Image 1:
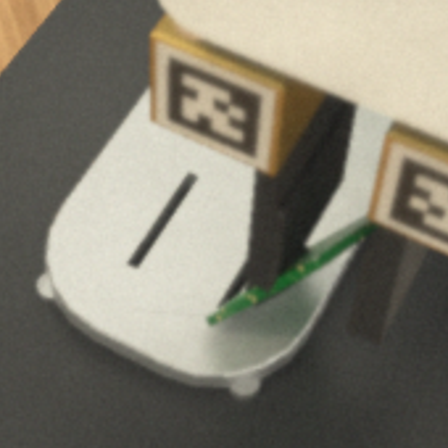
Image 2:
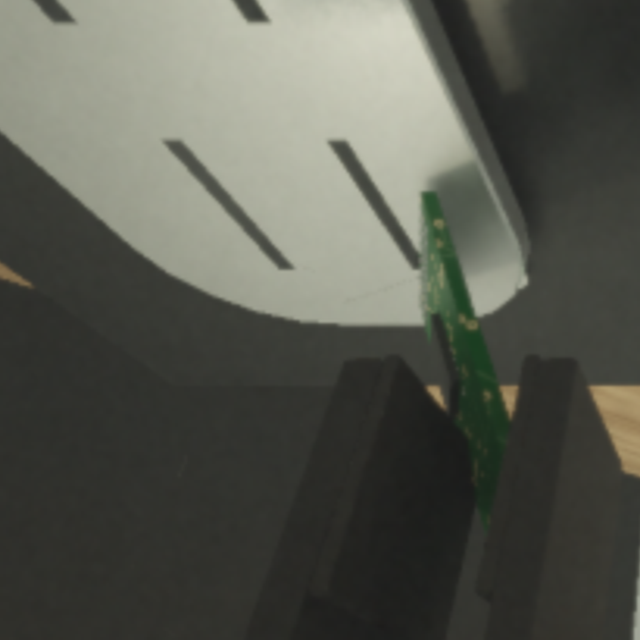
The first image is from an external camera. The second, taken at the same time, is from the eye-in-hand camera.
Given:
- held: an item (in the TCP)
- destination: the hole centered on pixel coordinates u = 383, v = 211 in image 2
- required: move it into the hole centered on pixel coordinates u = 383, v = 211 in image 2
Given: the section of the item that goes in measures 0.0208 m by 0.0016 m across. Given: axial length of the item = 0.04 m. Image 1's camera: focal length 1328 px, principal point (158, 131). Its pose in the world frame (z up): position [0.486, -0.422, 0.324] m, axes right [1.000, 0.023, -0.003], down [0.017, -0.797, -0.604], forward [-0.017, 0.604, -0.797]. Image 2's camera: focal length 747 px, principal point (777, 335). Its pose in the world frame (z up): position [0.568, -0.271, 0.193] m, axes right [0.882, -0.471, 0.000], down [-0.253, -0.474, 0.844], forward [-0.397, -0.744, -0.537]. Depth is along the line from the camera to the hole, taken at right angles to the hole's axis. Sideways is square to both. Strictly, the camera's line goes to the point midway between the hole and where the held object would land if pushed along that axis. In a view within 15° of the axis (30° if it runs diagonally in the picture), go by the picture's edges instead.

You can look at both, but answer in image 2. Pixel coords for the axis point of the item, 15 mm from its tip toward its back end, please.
(458, 356)
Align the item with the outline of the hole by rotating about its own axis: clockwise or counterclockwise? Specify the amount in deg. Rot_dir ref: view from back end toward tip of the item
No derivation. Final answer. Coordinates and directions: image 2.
22 degrees counterclockwise
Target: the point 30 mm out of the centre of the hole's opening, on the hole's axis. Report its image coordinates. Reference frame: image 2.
(290, 459)
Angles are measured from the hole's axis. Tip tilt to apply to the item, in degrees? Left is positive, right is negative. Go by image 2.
-24°
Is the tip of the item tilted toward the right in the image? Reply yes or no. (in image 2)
no
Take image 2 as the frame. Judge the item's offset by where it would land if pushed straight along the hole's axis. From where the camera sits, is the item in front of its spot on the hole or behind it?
behind
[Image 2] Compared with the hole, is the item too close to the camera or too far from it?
Too far
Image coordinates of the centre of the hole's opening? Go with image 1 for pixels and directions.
(252, 260)
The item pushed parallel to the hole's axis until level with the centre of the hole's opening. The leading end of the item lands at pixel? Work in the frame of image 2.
(430, 242)
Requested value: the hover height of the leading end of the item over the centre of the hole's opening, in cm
0.2
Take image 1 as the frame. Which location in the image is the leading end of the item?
(255, 289)
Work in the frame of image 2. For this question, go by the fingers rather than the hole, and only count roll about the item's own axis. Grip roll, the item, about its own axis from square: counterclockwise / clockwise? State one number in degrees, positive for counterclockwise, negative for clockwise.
-23
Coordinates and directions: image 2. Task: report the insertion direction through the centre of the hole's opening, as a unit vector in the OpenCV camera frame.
[0.00, -0.84, 0.54]
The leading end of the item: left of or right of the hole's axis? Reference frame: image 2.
Right
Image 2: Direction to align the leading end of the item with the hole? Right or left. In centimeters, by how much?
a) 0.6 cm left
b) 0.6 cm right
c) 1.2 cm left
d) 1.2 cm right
a
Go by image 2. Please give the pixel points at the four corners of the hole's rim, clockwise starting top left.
(325, 139), (346, 139), (429, 269), (412, 269)
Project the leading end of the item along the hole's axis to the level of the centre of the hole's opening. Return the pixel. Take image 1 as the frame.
(254, 294)
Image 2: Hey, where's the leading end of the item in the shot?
(426, 253)
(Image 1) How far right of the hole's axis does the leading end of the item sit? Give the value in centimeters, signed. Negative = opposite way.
0.1
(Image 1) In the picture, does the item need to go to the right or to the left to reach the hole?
It needs to go to the left.
